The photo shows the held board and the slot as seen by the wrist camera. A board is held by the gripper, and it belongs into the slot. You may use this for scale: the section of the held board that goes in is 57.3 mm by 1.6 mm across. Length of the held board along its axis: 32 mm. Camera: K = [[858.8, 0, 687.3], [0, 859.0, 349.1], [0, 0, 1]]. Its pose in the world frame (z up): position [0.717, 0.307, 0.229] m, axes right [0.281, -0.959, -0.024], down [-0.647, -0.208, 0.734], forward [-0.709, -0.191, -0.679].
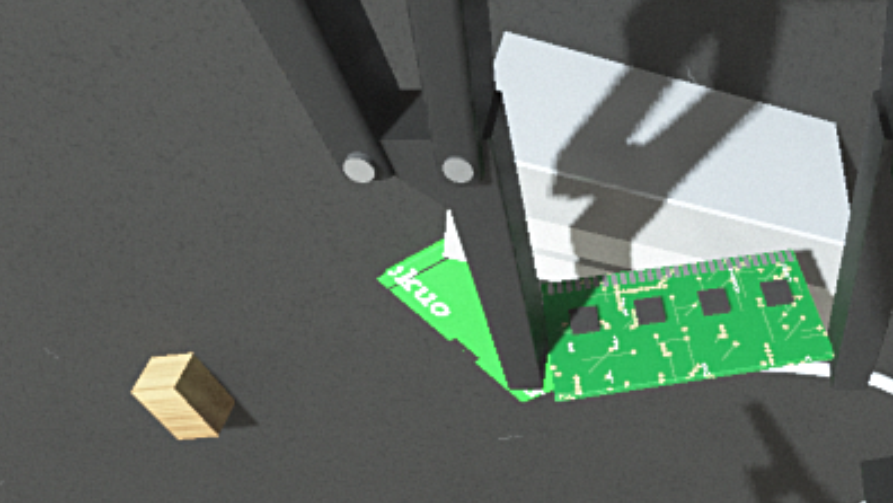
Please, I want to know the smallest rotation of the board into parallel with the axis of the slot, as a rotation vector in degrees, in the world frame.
[-13, -1, 0]
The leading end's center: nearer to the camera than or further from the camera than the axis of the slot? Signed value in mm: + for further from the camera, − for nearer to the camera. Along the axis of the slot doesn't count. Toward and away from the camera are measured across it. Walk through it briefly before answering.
Leading end at (668, 267), slot at (620, 270)
Gap along the axis ≈ 7.9 mm
Pushed straight in, it lands at (670, 244)
Its miss has a component of 30.1 px nearer to the camera
Scale that way ≈ 3.22 px/mm
Offset = 30.1 / 3.22 = 9.3 mm
=> -9.3
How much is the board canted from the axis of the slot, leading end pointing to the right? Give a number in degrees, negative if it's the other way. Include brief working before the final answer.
Leading end at (668, 267)
30 mm back along its center line: (695, 369)
If it were straight, that would be at (663, 367)
The difference has a component of 32.8 px to the right
At about 4.95 px/mm, that's 32.8 / 4.95 = 6.6 mm
Its back end leans asin(6.6 / 30) = 13° that way, so its leading end points to the left
=> -13
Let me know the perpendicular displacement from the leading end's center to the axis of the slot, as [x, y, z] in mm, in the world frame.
[-11.2, 9.2, 0.0]
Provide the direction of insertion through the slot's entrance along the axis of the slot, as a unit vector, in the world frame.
[0.00, 0.00, -1.00]
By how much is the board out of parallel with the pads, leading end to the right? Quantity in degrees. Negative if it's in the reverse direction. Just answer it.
-11
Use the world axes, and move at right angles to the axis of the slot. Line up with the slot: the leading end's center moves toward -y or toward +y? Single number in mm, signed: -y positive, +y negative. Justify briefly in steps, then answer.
Move to the right ≈ -11.1 mm, along [0.18, -0.98, 0.00]
Move further from the camera ≈ 9.3 mm, along [-0.98, -0.18, 0.00]
y: -11.1 × -0.98 + 9.3 × -0.18 = 9.2 mm
=> -9.2
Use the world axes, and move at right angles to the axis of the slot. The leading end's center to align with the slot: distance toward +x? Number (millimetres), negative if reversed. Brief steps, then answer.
Move to the right ≈ -11.1 mm, along [0.18, -0.98, 0.00]
Move further from the camera ≈ 9.3 mm, along [-0.98, -0.18, 0.00]
x: -11.1 × 0.18 + 9.3 × -0.98 = -11.1 mm
=> -11.1
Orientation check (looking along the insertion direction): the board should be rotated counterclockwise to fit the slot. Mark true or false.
False
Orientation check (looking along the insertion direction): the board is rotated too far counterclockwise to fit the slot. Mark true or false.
True
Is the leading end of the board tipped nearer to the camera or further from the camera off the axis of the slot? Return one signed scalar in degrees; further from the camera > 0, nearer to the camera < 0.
-1
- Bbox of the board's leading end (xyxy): [544, 248, 788, 287]
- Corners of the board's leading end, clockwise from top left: (544, 281), (788, 248), (788, 254), (545, 287)
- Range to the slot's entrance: 20.6 cm
